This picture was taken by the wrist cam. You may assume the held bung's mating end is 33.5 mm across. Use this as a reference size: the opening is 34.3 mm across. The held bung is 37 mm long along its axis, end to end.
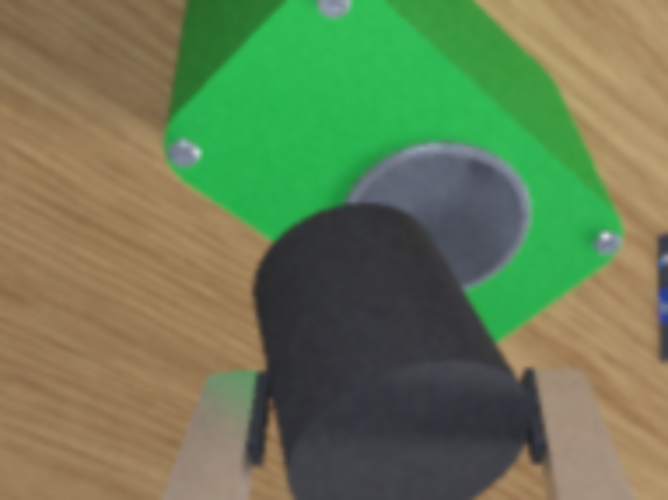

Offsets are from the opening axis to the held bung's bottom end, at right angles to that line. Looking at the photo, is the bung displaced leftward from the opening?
Yes

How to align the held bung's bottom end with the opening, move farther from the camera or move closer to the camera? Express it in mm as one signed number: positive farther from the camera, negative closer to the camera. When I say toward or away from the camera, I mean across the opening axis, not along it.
12.7

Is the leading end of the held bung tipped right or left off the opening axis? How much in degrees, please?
11° left

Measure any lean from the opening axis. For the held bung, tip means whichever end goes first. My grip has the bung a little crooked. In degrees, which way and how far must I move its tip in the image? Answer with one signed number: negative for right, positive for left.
-11°

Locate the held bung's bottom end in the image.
(346, 279)

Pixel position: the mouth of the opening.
(436, 226)

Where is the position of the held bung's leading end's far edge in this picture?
(359, 343)

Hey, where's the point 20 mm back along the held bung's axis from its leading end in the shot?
(379, 363)

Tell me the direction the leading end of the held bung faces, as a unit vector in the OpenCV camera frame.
[-0.28, -0.63, 0.73]

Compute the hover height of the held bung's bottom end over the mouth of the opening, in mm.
25.9

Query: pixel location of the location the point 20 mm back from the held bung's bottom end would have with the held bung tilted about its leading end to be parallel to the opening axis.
(354, 366)

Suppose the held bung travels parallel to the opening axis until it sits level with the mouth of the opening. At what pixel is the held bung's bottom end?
(337, 189)
